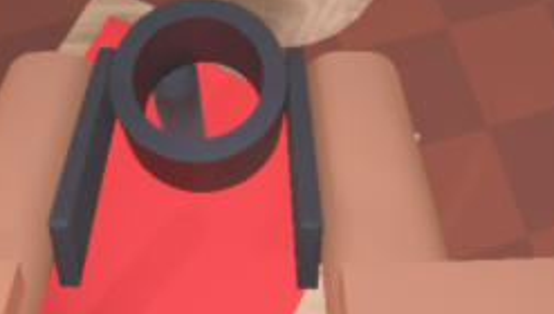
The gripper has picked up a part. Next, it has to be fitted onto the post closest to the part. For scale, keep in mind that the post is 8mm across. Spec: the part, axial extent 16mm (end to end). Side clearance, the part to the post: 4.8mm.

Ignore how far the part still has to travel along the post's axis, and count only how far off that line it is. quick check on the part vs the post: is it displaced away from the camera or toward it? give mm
toward the camera, 8 mm
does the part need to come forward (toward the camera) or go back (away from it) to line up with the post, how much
back, 8 mm
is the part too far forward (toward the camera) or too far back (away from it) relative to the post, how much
too far forward, 8 mm
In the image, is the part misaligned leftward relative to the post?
No
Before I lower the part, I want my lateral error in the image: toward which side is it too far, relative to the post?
The right.
